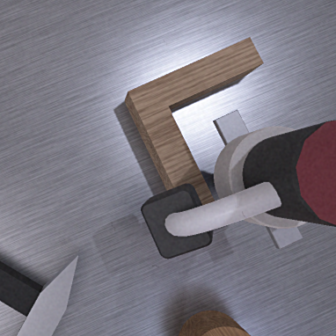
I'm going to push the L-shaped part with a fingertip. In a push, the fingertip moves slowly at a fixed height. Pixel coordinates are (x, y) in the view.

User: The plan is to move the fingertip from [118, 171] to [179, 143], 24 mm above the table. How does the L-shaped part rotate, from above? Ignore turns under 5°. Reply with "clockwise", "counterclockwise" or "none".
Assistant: counterclockwise
